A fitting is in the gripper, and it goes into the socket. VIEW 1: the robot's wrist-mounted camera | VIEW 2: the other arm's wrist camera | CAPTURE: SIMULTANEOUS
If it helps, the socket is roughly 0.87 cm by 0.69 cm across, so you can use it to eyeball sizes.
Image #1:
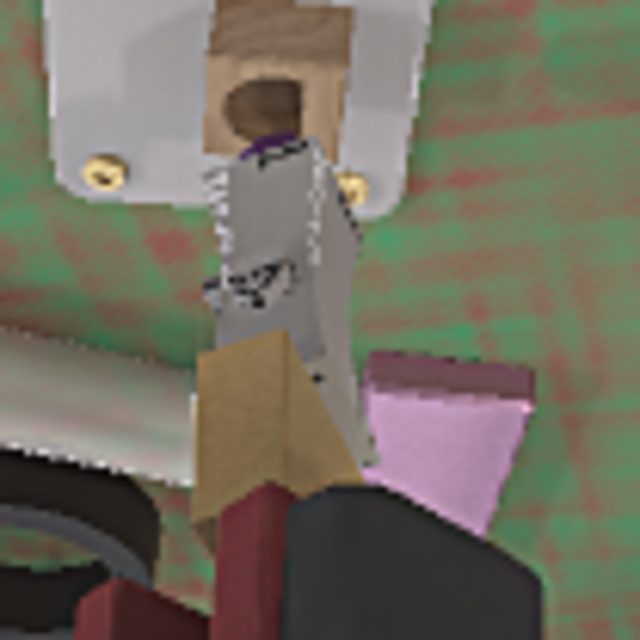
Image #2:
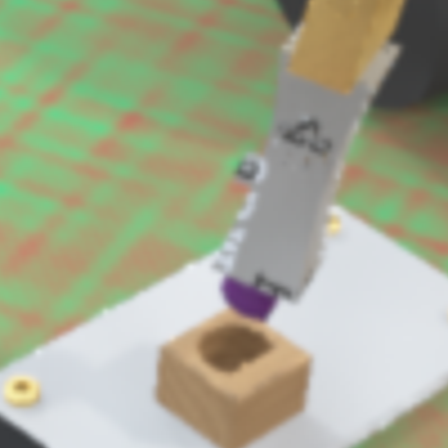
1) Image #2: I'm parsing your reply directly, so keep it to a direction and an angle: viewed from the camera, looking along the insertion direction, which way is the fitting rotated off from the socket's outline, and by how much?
counterclockwise 25°

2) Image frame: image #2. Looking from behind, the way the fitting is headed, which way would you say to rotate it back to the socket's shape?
Clockwise.

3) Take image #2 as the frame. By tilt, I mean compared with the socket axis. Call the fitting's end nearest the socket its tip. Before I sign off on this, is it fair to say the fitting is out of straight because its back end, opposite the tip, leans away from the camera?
Yes

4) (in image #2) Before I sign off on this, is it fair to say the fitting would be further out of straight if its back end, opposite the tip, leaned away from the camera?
Yes

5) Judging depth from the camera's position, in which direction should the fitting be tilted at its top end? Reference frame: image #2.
Toward the camera's position

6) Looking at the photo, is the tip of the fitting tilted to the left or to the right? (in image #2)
To the left.

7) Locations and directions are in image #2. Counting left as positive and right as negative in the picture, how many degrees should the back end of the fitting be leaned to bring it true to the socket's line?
10°

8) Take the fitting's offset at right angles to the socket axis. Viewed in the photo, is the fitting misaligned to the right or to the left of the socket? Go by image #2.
Right
